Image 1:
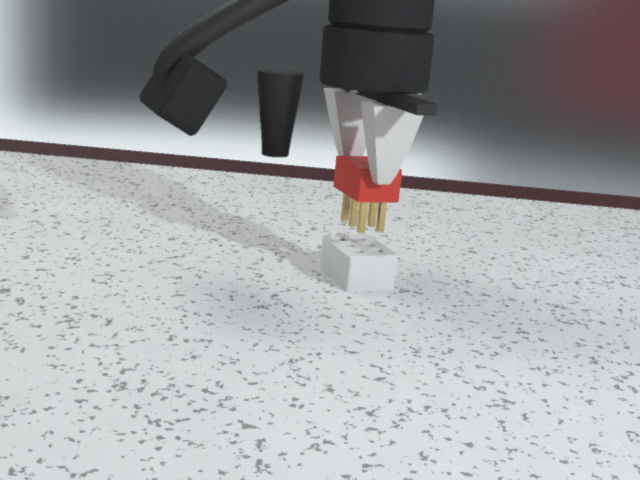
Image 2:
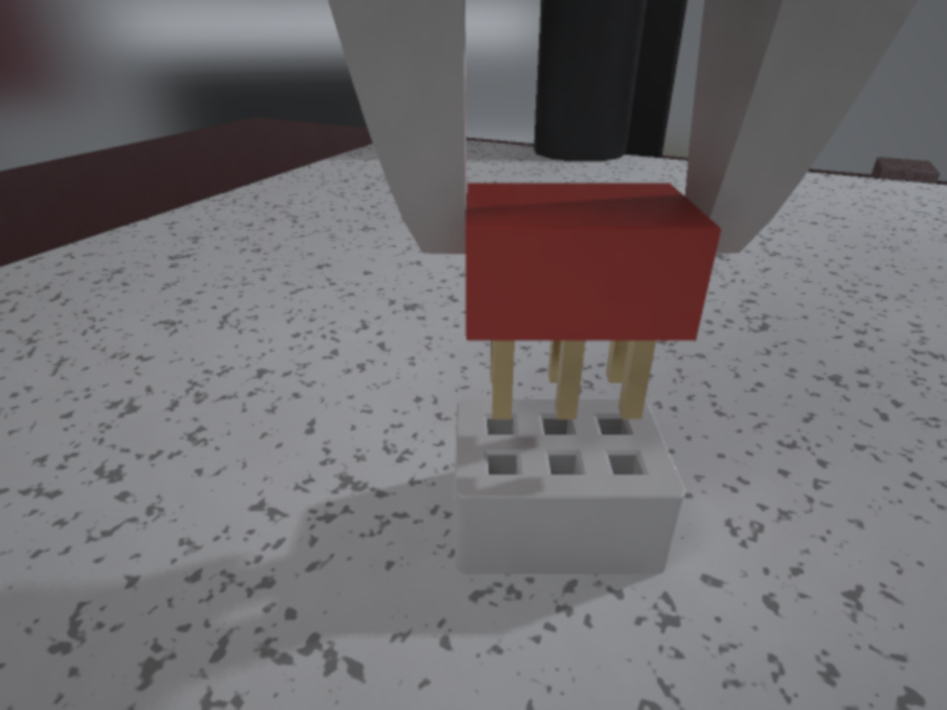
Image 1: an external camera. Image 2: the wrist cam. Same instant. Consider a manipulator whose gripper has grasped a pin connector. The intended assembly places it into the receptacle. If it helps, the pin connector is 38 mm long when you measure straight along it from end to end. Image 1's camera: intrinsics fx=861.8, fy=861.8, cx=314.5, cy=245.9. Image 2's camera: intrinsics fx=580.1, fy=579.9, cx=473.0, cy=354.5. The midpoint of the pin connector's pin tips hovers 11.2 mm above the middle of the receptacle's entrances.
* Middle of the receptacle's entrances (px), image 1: (359, 244)
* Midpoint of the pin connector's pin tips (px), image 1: (361, 226)
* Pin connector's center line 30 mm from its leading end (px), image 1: (367, 176)
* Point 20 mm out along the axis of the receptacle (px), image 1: (362, 211)
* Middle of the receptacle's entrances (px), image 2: (560, 441)
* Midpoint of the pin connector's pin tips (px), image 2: (561, 394)
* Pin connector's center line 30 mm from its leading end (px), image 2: (575, 249)
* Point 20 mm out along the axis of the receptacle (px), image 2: (568, 358)
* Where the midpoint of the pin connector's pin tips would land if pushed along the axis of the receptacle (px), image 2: (557, 439)
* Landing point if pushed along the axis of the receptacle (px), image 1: (360, 244)
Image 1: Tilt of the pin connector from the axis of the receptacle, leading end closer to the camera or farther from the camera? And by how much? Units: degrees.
0 deg
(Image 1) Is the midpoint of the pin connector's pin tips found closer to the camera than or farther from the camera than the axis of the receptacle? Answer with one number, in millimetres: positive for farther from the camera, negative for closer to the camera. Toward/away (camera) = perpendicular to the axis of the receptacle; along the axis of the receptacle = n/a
0.9
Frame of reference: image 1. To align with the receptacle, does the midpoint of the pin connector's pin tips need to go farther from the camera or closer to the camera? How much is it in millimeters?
Closer, 0.9 mm
